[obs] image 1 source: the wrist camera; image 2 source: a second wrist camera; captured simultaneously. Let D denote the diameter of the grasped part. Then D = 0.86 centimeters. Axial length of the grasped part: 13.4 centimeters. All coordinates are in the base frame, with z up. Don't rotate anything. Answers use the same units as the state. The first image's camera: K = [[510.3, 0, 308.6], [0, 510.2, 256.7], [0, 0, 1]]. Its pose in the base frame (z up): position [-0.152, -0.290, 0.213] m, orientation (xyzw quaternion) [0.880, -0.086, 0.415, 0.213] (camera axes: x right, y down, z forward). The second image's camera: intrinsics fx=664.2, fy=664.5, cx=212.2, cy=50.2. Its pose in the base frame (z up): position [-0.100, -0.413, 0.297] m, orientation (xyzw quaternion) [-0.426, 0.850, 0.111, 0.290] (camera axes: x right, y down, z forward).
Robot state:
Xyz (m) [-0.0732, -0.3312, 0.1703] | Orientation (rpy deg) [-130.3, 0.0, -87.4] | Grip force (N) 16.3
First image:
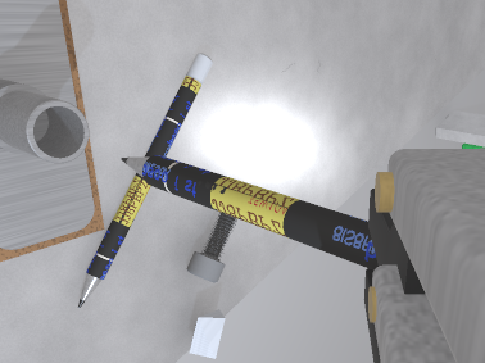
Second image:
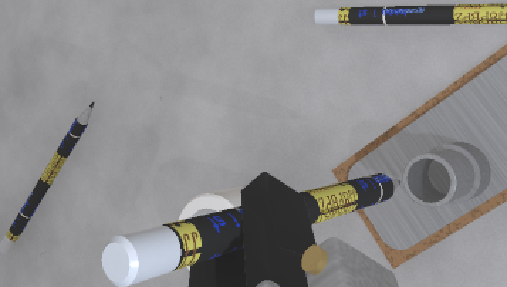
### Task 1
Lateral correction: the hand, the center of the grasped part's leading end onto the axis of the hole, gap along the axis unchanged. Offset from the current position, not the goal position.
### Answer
[-0.0016, 0.0025, 0.0000]
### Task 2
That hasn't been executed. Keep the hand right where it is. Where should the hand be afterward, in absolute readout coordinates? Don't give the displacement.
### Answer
[-0.0732, -0.3312, 0.1703]
